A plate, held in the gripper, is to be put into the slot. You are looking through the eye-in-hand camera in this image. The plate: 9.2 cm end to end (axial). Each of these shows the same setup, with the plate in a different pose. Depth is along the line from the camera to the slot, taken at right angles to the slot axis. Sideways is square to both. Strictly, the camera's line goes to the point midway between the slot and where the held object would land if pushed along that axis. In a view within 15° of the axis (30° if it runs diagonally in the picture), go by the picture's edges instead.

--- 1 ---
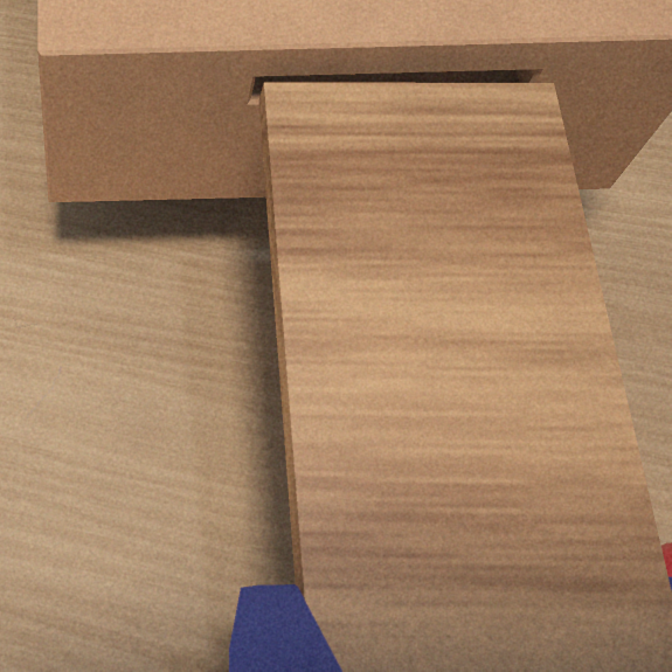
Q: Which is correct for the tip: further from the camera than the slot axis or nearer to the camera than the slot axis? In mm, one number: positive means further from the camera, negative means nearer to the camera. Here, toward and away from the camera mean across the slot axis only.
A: -2.2
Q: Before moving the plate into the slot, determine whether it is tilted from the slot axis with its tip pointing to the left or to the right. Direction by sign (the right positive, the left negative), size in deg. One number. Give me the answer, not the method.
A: +5
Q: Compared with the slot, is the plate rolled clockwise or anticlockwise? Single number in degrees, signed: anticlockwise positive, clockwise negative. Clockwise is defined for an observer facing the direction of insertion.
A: 0
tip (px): (403, 90)
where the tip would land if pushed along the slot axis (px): (398, 73)

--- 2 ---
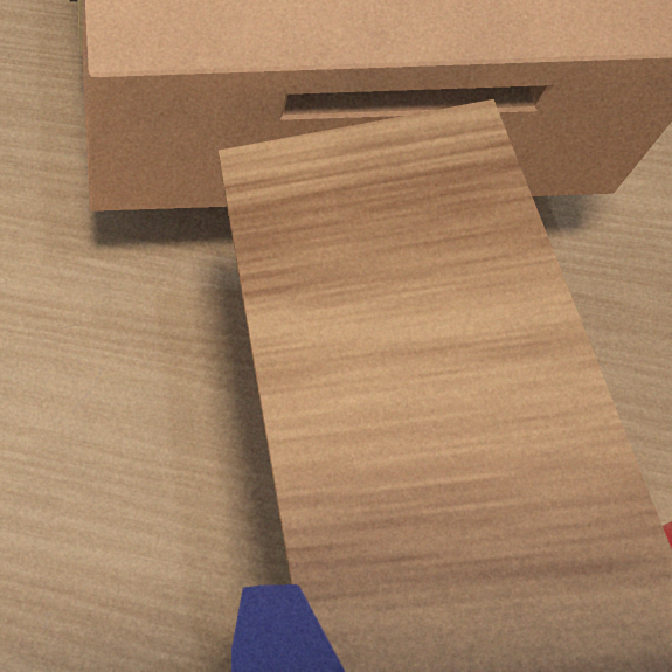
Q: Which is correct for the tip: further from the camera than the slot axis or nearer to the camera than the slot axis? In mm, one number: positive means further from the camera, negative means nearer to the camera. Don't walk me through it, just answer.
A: -6.5
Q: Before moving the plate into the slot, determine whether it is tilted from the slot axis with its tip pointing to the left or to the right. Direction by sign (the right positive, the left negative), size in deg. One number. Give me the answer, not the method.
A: -1
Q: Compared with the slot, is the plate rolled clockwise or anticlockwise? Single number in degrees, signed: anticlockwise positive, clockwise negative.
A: +12
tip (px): (351, 133)
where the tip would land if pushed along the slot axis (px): (342, 96)

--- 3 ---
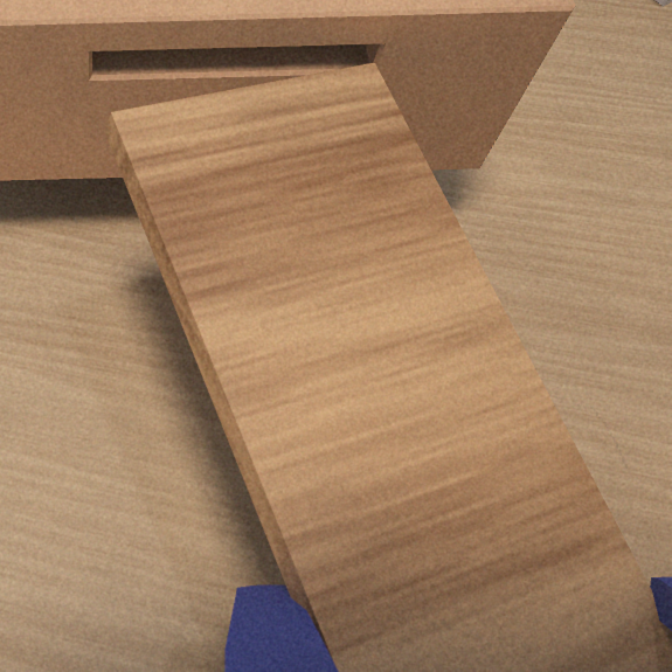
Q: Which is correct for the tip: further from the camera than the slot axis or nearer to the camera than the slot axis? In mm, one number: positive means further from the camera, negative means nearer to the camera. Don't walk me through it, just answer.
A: -2.3
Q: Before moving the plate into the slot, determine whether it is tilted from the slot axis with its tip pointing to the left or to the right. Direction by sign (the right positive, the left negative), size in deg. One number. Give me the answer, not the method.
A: -14
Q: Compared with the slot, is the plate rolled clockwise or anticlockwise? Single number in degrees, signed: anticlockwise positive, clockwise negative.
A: -10
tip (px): (243, 94)
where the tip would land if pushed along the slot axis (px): (236, 49)

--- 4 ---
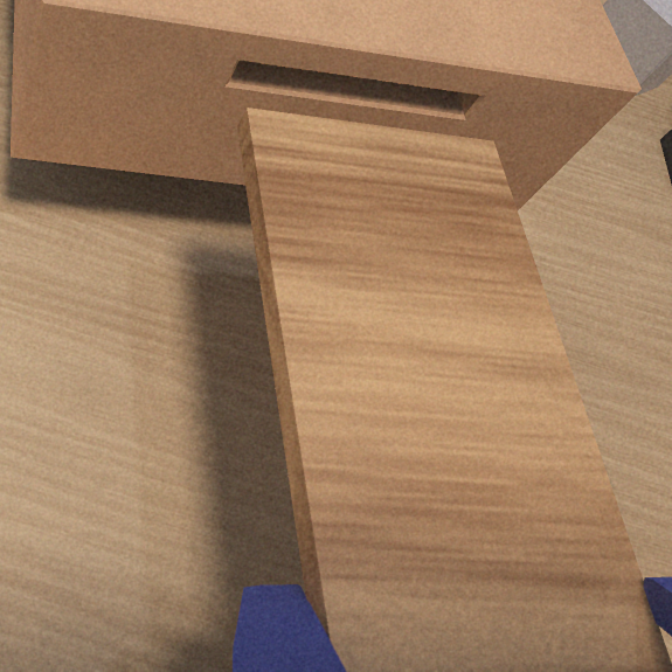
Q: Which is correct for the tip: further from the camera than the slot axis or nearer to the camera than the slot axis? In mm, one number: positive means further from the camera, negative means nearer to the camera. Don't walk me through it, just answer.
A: 0.0
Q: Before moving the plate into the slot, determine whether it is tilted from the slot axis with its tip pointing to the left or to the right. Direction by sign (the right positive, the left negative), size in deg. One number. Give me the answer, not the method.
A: 0
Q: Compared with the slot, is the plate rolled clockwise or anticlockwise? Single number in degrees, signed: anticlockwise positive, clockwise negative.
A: 0
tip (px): (366, 133)
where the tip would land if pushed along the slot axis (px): (356, 91)

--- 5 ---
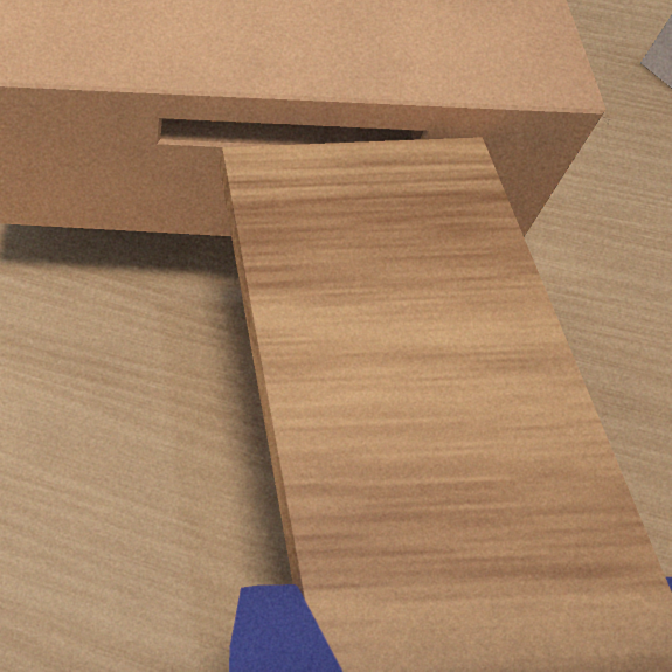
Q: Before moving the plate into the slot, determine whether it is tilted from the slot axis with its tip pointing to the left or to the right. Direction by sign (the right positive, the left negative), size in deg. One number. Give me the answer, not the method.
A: -7
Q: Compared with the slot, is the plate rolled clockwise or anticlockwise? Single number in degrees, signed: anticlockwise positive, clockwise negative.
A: 0
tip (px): (348, 151)
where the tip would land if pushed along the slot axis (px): (347, 139)

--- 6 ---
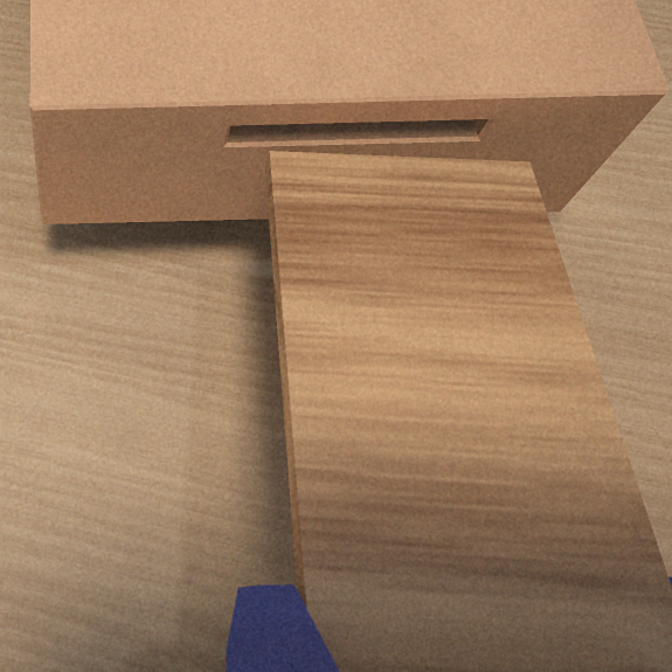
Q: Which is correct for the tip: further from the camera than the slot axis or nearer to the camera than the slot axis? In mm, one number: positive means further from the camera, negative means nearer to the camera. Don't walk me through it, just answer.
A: +3.8
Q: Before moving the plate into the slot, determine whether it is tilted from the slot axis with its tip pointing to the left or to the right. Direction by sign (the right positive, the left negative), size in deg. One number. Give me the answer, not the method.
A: 0
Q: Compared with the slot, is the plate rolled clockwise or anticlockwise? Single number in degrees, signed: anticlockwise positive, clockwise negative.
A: 0
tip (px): (394, 165)
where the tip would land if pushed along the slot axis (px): (389, 140)

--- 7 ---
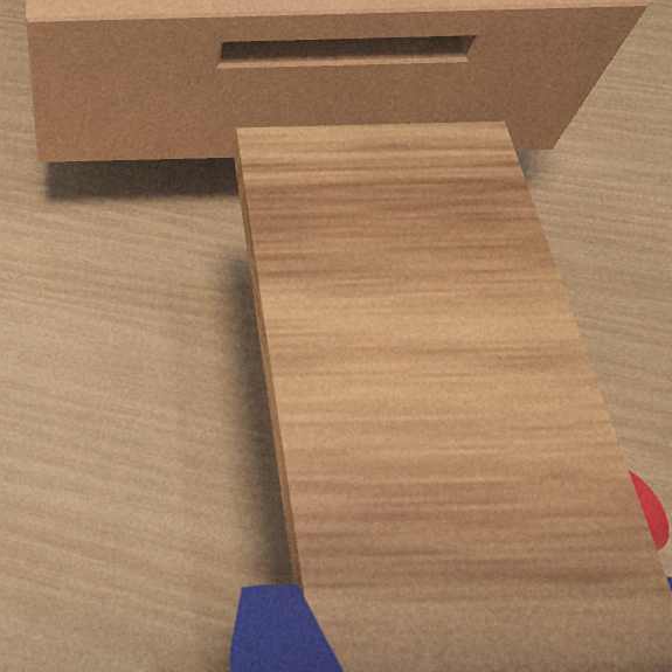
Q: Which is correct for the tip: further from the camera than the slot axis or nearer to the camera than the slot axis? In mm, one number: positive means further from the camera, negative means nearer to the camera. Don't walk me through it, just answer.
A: 0.0
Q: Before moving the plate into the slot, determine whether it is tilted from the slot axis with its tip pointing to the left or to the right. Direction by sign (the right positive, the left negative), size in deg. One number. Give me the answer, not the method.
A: 0
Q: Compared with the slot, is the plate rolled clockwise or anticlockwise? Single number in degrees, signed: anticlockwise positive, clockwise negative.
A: 0
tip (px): (366, 133)
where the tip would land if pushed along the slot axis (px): (346, 51)

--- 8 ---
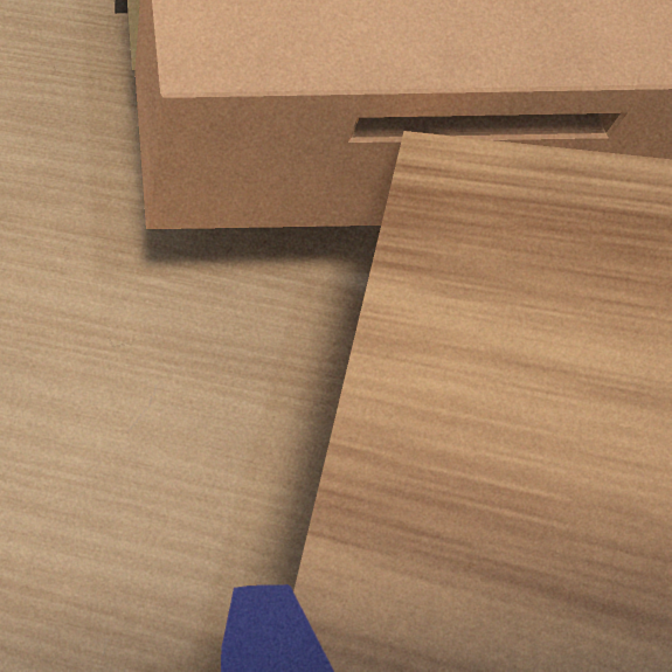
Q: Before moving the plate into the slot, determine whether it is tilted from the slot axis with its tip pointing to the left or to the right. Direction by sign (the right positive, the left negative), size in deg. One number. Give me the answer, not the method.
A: +17
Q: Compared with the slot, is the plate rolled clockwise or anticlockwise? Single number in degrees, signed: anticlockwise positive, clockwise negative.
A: +11
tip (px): (543, 155)
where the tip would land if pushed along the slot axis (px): (528, 116)
